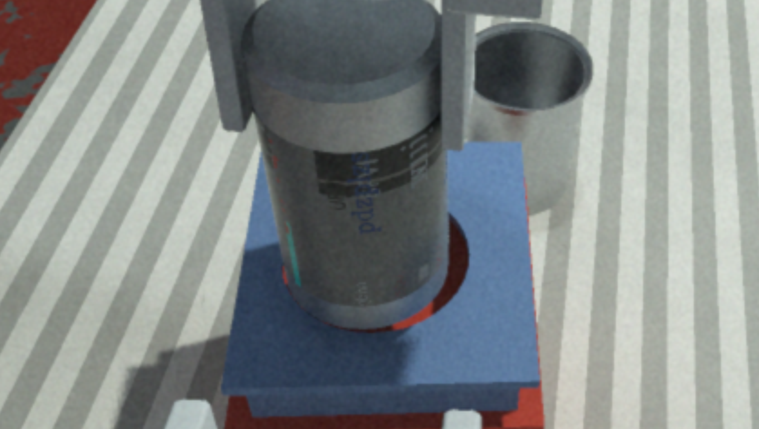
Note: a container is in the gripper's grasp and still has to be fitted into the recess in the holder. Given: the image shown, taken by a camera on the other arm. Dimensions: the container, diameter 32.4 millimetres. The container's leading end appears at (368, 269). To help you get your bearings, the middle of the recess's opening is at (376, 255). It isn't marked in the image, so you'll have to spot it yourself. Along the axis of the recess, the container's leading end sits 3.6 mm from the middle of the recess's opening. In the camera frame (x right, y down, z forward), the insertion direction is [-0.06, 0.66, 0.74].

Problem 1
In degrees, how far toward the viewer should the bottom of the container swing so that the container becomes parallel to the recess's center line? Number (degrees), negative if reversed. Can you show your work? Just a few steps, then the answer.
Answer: Bottom at (368, 269)
50 mm back along its center line: (350, 80)
If it were straight, that would be at (348, 83)
The difference has a component of 2.6 px away from the viewer
At about 3.99 px/mm, that's 2.6 / 3.99 = 0.7 mm
Its top leans asin(0.7 / 50) = 1° that way, so its bottom points toward the viewer
=> -1
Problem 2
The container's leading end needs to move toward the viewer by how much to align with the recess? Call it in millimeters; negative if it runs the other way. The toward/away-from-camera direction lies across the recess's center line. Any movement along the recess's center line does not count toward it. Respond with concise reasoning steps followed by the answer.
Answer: Bottom at (368, 269), recess at (376, 255)
Gap along the axis ≈ 3.6 mm
Pushed straight in, it lands at (369, 280)
Its miss has a component of 23.8 px toward the viewer
Scale that way ≈ 3.77 px/mm
Offset = 23.8 / 3.77 = 6.3 mm
=> -6.3
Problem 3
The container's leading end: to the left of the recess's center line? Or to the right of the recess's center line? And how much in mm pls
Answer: 2.0 mm left
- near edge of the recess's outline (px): (384, 331)
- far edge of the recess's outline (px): (369, 188)
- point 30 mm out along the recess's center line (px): (367, 155)
